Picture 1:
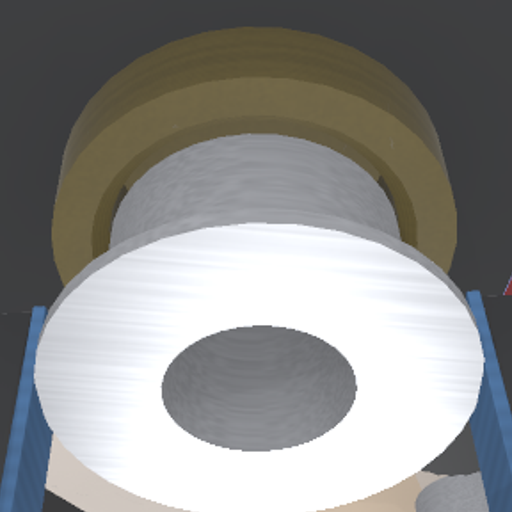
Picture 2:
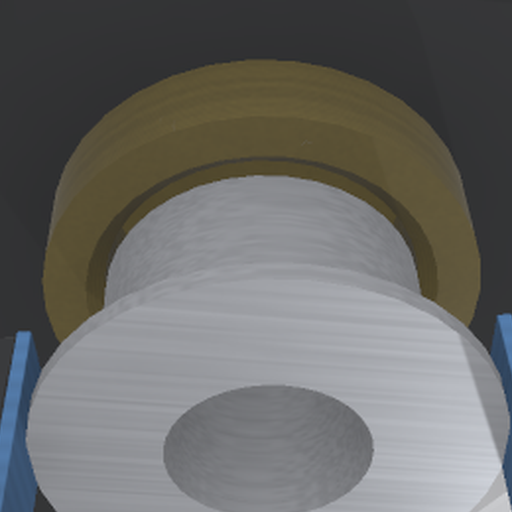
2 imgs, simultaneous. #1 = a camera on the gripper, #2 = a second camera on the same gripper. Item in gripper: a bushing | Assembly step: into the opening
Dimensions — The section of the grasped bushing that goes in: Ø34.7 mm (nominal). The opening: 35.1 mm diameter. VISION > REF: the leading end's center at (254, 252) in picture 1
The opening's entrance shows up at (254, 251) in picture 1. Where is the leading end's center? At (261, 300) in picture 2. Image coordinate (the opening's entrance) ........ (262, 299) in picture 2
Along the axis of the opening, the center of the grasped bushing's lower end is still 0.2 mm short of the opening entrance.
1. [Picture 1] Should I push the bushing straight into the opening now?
Yes. It's lined up and straight, so slide it straight in.
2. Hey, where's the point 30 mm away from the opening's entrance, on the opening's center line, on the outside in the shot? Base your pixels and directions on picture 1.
(261, 453)
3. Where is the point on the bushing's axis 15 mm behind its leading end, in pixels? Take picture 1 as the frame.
(257, 344)
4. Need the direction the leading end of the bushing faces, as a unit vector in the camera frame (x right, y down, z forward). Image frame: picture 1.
[-0.01, -0.72, 0.70]
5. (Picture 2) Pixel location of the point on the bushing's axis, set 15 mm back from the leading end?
(266, 402)
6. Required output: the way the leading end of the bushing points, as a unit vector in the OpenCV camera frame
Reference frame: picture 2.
[-0.02, -0.72, 0.70]
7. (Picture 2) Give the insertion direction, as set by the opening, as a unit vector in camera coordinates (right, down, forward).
[-0.02, -0.72, 0.70]
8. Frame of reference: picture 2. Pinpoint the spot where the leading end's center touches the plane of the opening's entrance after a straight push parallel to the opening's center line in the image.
(261, 299)
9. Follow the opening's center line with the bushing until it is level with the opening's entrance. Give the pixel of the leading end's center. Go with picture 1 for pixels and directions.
(254, 251)
